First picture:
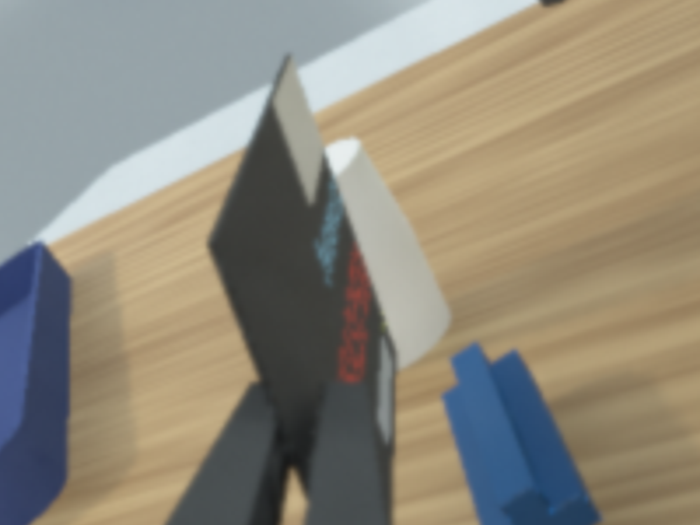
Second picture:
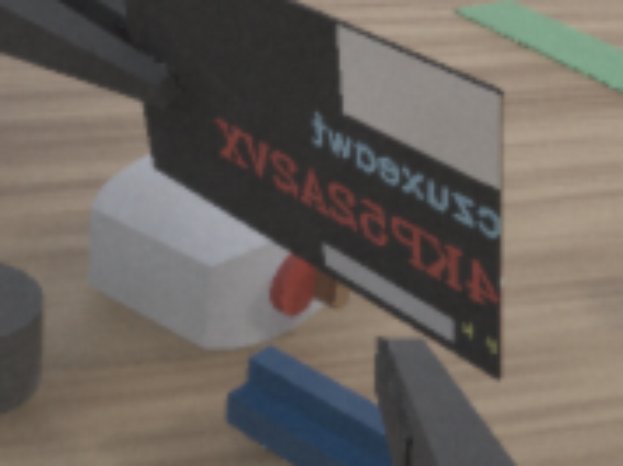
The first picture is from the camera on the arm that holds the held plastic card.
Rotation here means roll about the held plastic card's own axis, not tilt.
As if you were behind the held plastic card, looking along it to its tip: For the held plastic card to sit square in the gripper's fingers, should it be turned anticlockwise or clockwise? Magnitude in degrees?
clockwise, 18 deg
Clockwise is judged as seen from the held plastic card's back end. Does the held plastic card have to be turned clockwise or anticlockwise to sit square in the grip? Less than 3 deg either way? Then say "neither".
clockwise
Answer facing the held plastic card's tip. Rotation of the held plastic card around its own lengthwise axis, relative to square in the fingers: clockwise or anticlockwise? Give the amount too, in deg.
clockwise, 18 deg
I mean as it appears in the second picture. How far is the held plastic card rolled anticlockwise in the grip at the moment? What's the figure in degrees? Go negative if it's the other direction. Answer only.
-18
